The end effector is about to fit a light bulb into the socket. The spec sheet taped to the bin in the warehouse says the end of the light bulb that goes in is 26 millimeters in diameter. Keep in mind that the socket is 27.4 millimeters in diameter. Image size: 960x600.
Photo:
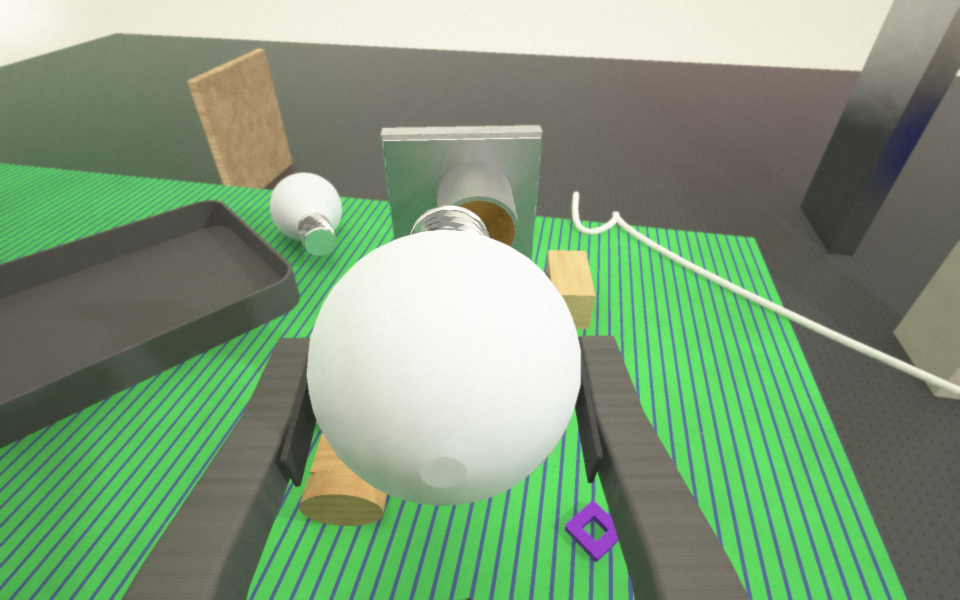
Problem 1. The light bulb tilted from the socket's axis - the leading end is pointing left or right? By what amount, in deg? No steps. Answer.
right, 1 deg
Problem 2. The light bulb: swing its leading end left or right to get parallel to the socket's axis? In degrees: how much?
left, 1 deg
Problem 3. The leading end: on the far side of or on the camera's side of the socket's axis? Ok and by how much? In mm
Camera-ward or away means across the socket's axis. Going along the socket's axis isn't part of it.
camera's side, 12.0 mm
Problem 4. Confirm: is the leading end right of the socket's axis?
no
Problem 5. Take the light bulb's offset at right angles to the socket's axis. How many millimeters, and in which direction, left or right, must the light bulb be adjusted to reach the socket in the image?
9.7 mm, right
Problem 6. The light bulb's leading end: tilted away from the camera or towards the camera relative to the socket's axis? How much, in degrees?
away, 6 deg
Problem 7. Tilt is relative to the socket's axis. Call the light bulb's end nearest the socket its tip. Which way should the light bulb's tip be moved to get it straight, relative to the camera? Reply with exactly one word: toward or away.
toward
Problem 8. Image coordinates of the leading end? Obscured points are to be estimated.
(449, 241)
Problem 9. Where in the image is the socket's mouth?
(477, 233)
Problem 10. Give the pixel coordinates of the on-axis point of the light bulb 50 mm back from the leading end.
(447, 336)
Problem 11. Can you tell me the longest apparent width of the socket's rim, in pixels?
74 px
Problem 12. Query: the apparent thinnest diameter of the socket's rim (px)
63 px
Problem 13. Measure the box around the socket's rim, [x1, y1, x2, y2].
[441, 200, 514, 264]
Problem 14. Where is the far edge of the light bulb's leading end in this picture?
(452, 273)
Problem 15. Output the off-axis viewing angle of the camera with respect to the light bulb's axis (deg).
27 deg
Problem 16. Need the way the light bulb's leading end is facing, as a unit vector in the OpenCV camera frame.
[-0.04, -0.55, 0.84]
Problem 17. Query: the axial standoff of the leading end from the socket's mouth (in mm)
22.9 mm
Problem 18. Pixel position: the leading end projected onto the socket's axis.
(481, 270)
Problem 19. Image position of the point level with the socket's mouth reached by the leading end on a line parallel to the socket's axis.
(449, 206)
